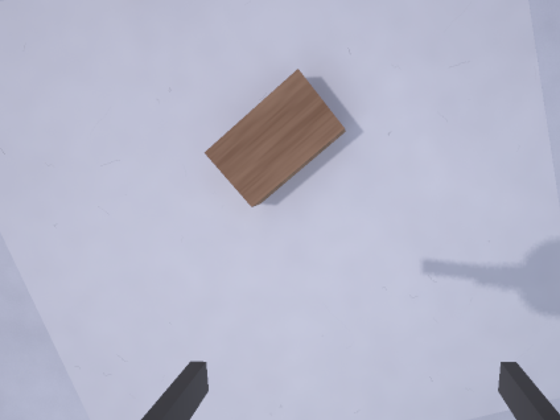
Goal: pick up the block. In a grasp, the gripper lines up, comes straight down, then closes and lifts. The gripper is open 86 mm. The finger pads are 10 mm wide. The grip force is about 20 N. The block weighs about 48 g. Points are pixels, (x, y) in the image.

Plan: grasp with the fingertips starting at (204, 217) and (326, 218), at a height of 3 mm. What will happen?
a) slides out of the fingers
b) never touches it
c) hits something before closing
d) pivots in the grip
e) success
b
